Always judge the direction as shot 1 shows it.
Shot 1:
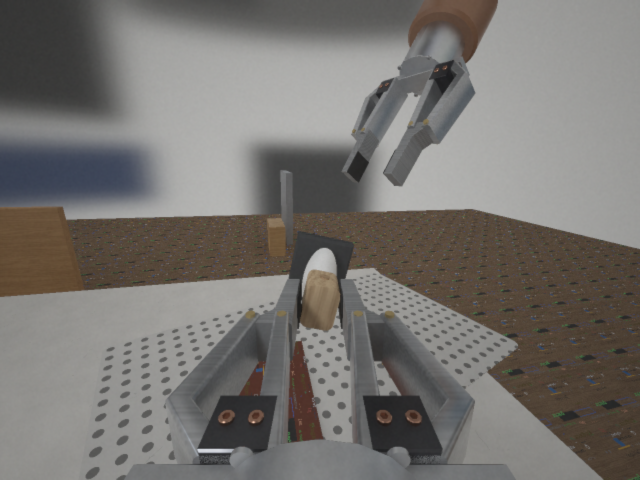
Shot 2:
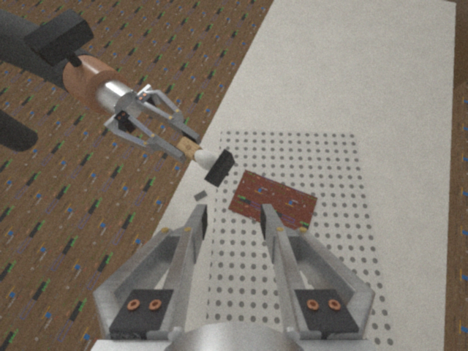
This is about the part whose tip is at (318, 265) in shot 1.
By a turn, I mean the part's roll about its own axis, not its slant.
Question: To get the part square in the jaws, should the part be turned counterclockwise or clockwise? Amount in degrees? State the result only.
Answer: 13° counterclockwise
